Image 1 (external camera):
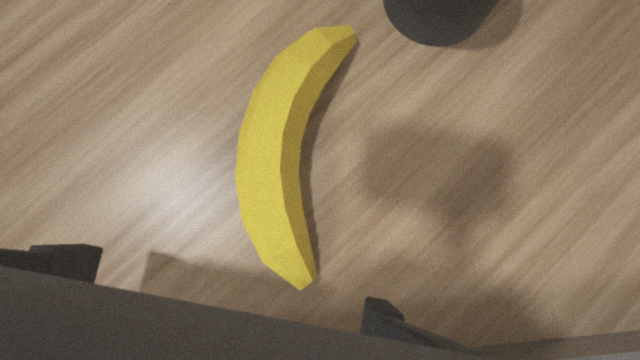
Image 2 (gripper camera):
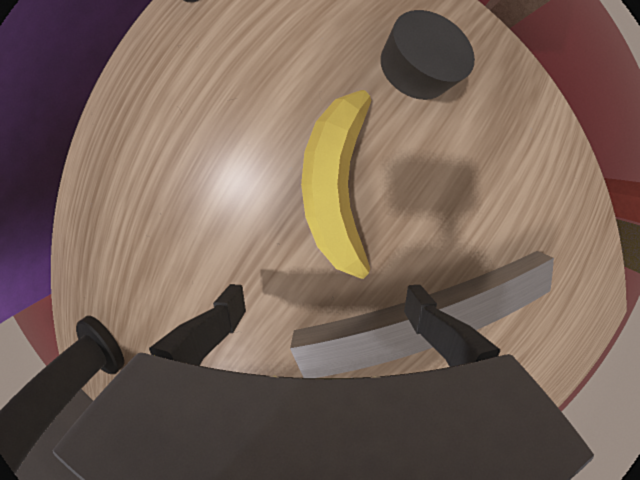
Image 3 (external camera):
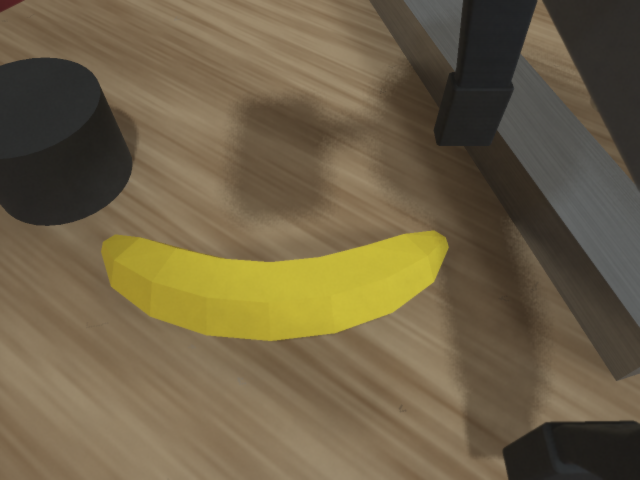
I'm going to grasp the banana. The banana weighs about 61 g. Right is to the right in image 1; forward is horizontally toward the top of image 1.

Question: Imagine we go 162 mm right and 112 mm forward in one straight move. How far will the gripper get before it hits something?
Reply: About 186 mm
